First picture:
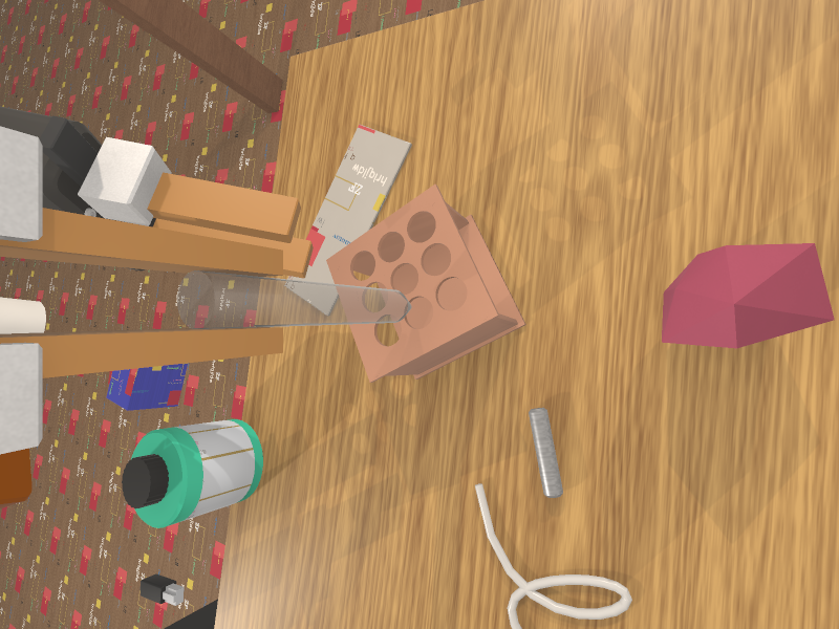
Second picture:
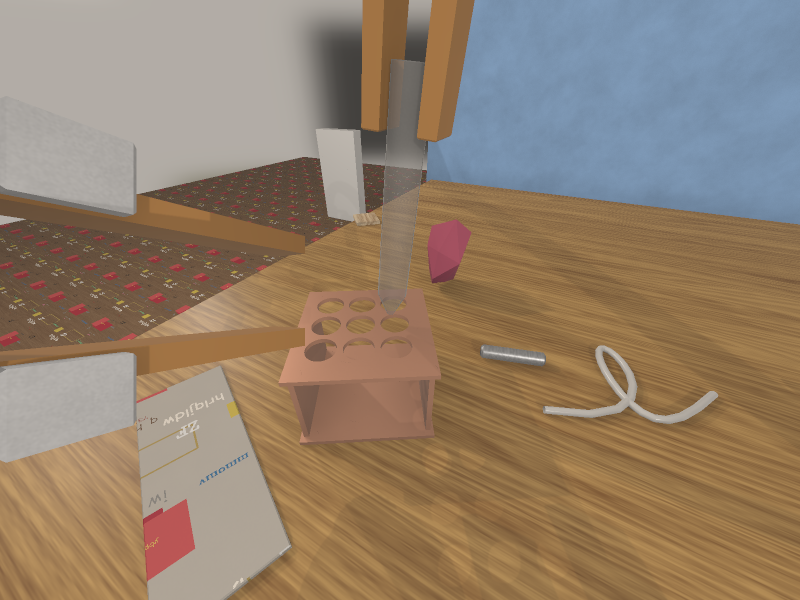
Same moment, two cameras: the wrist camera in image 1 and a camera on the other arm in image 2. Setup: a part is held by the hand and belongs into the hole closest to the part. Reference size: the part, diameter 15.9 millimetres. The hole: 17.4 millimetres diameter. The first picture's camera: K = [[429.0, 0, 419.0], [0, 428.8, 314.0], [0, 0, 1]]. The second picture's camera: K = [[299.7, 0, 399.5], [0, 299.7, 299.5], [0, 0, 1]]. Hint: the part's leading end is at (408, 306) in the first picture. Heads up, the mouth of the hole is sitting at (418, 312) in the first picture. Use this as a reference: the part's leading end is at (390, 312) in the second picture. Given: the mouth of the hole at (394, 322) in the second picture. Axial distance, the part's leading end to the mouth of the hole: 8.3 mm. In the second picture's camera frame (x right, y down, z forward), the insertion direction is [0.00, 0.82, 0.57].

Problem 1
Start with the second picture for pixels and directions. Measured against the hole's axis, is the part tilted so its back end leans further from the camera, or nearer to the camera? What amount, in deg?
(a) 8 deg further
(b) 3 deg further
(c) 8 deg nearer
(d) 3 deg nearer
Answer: d

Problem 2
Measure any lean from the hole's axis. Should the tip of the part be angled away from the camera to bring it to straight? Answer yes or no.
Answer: no

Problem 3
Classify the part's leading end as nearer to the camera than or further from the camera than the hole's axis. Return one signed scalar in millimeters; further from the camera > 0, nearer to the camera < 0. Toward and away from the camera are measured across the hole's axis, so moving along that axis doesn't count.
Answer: -1

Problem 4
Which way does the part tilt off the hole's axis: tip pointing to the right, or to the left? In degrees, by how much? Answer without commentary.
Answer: 5 deg left

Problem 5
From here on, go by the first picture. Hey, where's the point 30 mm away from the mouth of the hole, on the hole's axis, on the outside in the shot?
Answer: (388, 305)

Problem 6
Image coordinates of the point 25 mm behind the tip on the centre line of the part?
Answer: (381, 305)

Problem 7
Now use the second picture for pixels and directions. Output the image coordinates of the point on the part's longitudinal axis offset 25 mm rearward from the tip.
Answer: (393, 277)

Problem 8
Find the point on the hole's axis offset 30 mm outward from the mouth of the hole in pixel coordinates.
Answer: (394, 280)

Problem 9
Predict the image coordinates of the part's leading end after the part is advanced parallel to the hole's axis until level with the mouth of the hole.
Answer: (390, 323)

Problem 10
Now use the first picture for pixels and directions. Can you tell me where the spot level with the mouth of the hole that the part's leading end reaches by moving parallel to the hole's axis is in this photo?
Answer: (415, 308)

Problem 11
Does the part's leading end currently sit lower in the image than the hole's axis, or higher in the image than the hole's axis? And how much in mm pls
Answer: 2 mm higher

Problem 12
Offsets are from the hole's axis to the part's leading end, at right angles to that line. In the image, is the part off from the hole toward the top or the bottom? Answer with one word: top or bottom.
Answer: top
